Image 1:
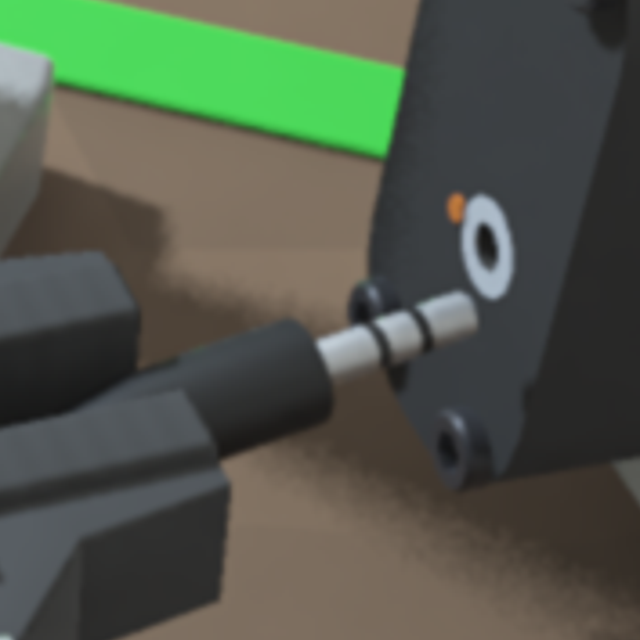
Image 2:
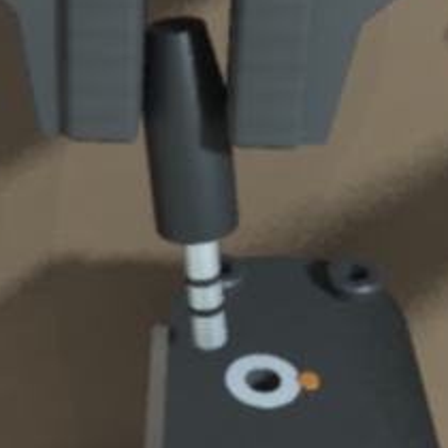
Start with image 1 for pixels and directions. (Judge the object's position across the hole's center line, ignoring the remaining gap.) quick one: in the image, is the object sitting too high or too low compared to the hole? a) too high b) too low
b
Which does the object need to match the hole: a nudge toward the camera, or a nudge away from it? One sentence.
It needs a nudge away from the camera.
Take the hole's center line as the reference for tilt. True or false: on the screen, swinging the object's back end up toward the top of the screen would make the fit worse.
False
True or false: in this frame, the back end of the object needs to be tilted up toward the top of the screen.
True
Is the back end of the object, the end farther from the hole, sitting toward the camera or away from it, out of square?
Toward the camera
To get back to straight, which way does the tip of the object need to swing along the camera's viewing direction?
Toward the camera
